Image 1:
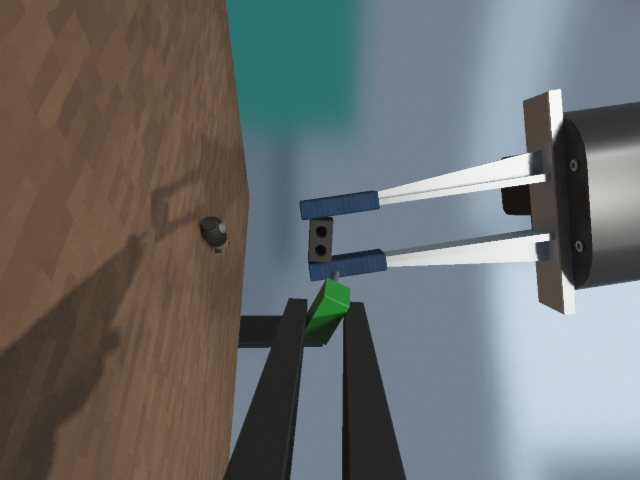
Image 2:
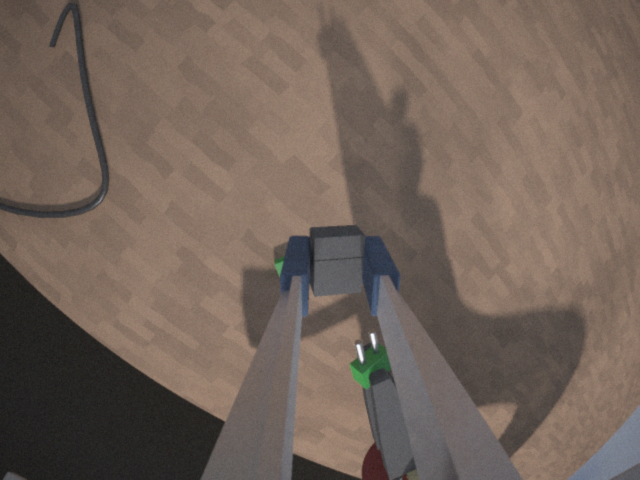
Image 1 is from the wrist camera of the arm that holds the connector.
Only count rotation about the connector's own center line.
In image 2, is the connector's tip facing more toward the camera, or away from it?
Toward
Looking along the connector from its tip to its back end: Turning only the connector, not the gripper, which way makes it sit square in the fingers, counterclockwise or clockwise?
Clockwise
